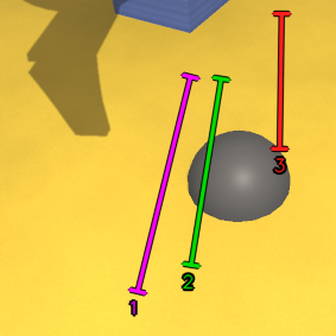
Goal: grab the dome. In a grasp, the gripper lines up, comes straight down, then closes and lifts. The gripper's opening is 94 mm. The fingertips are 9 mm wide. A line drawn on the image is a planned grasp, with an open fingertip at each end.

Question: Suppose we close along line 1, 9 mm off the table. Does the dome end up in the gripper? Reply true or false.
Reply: false
